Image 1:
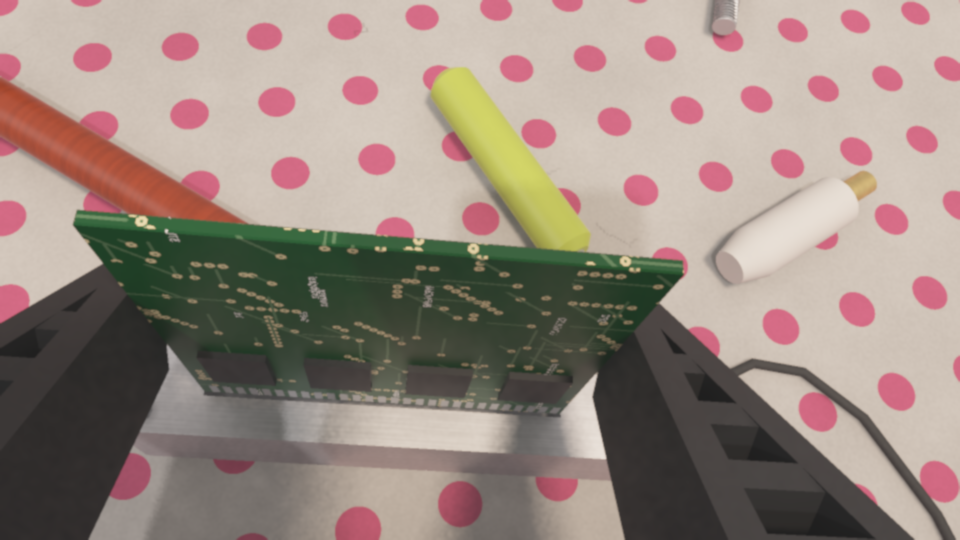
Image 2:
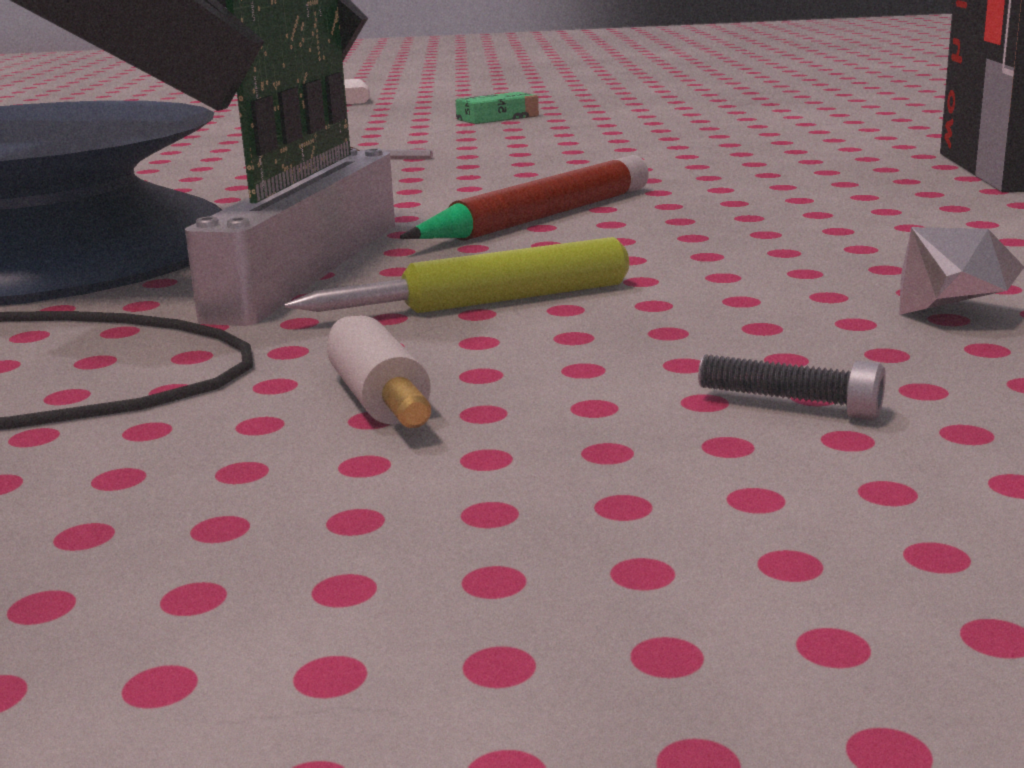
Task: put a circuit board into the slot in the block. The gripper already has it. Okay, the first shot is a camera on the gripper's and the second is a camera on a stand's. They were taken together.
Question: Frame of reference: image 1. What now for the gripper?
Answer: It's lined up and straight, so slide it straight in.
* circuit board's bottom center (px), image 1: [386, 398]
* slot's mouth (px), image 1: [386, 399]
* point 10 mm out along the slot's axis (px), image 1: [386, 382]
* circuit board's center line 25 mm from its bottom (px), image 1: [387, 350]
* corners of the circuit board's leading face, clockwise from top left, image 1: [211, 382], [554, 404], [554, 413], [210, 392]
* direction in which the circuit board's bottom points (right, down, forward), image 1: [-0.12, 0.41, 0.91]
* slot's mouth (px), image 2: [306, 184]
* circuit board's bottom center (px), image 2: [304, 177]
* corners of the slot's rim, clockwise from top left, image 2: [248, 210], [345, 161], [355, 161], [259, 211]
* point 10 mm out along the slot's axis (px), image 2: [302, 142]
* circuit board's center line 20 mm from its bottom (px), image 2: [296, 92]
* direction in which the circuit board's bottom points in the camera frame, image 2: [0.04, 0.93, 0.35]
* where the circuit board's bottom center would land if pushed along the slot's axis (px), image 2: [305, 184]
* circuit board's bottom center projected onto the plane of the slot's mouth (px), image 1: [386, 400]
